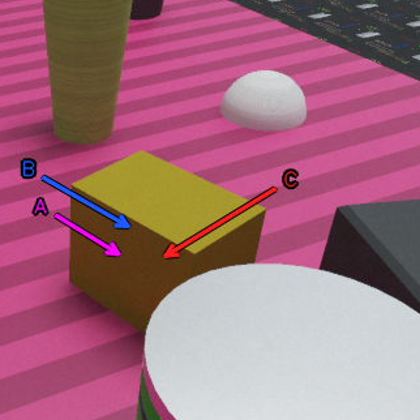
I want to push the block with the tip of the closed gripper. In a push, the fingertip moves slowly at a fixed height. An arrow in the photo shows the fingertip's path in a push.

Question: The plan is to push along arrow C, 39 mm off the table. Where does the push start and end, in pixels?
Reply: From (274, 189) to (166, 255)

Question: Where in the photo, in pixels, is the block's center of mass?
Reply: (159, 248)

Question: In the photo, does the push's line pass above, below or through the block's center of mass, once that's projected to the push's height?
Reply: Below it

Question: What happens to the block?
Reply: It slides, and turns clockwise by about 60° (seen from above).
